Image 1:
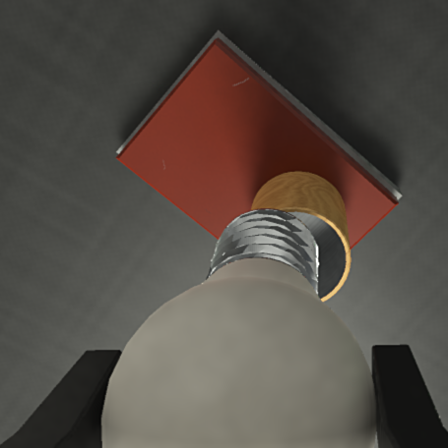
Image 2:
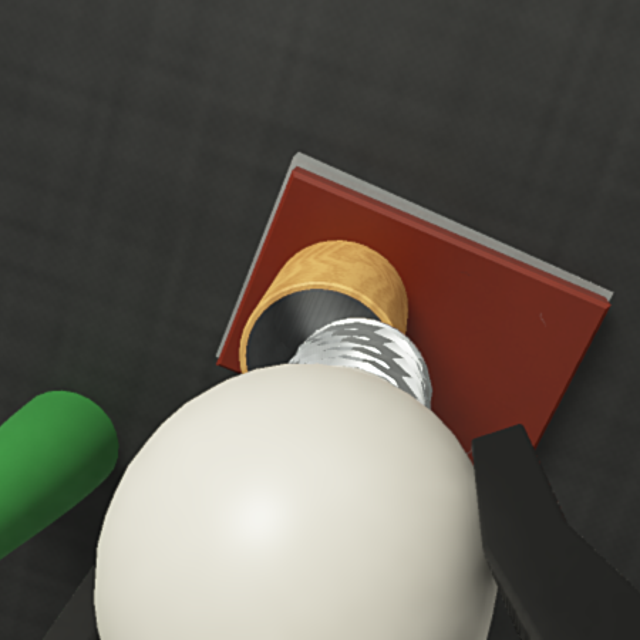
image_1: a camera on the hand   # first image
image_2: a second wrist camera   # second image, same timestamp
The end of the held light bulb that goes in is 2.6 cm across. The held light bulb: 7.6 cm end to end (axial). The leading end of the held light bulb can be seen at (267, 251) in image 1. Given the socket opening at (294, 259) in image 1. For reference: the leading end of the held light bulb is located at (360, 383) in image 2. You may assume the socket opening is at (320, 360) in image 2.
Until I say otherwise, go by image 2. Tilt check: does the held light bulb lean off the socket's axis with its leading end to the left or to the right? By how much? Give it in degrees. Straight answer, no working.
right, 2°

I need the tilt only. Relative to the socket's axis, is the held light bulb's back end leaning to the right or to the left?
left

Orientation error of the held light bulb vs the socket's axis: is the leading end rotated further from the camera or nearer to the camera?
further

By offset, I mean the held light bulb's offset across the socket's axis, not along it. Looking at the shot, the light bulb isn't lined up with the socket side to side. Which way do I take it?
Left

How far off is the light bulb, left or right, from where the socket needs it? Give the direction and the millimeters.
8 mm right

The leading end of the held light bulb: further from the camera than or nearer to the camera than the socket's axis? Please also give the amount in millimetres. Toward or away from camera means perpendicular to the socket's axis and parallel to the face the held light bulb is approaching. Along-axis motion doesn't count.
0 mm

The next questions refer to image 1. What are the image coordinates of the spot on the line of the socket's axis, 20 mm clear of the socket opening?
(290, 299)

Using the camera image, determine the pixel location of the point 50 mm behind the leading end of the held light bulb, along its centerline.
(246, 392)

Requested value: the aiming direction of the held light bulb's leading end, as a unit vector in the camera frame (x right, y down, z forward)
[0.00, -0.38, 0.93]

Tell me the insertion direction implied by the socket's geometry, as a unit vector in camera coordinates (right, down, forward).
[0.01, -0.33, 0.95]

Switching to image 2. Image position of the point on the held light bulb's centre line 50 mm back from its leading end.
(309, 538)

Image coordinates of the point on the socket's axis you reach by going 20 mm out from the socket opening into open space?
(302, 408)

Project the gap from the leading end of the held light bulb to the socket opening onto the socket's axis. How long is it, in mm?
5 mm

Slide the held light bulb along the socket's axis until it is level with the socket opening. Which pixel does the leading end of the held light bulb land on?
(362, 372)

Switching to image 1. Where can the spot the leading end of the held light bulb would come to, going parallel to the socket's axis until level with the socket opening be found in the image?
(269, 243)

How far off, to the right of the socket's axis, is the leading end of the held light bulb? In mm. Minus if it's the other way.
-7

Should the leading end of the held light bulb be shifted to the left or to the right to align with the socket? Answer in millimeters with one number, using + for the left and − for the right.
-7

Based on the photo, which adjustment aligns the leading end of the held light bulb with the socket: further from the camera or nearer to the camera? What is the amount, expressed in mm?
further, 4 mm

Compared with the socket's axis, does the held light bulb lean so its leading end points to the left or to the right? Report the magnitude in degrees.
left, 1°
